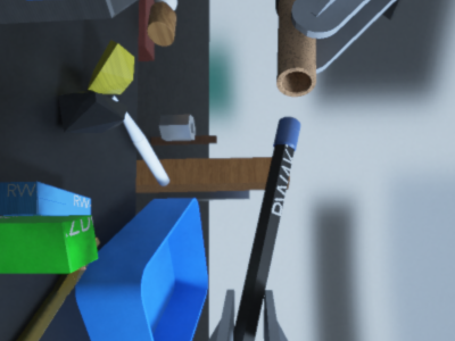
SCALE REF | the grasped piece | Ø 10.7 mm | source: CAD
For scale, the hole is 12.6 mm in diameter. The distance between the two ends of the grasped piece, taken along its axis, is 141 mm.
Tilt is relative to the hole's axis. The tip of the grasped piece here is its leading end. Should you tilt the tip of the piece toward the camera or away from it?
away
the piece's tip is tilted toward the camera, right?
yes
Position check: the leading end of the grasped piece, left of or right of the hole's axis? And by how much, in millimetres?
left, 3 mm
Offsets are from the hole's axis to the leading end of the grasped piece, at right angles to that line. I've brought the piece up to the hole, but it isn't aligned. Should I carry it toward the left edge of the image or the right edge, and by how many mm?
The right edge, 3 mm
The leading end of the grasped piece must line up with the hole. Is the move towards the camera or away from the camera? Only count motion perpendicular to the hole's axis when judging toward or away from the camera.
towards
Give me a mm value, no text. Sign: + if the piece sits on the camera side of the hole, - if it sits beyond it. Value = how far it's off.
-11
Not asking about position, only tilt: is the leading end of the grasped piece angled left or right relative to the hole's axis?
right
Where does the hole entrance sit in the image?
[296, 83]
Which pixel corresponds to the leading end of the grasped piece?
[290, 121]
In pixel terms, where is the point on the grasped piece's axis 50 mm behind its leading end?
[268, 224]
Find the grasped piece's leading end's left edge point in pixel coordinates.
[280, 120]
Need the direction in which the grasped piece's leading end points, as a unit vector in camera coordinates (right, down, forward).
[0.21, -0.96, 0.17]
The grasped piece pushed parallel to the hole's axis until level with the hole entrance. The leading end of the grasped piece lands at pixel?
[290, 101]
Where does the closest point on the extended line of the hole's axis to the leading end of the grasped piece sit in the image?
[296, 105]
